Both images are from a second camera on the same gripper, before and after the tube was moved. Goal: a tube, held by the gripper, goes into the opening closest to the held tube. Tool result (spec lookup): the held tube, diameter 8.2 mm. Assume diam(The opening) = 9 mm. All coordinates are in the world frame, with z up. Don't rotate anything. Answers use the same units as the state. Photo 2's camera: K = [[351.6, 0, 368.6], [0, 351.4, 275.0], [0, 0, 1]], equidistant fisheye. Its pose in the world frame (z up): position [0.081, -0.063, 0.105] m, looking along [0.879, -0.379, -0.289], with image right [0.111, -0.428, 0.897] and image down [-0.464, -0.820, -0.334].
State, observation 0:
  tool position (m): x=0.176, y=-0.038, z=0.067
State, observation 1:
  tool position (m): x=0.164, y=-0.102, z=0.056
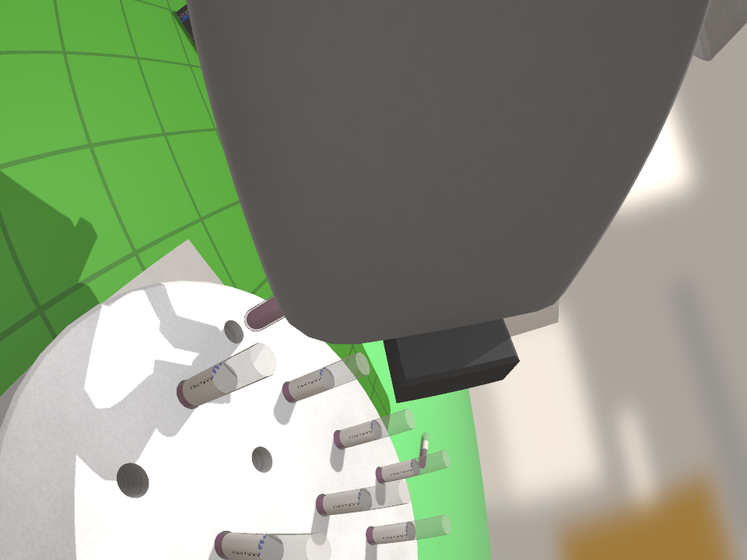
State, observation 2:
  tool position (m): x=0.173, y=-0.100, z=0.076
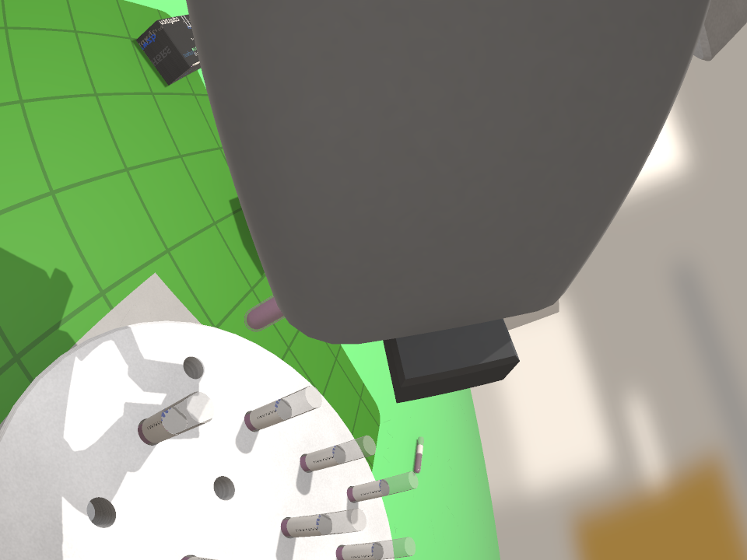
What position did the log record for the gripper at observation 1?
x=0.164, y=-0.102, z=0.056

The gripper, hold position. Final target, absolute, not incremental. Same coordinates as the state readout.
x=0.173, y=-0.100, z=0.076
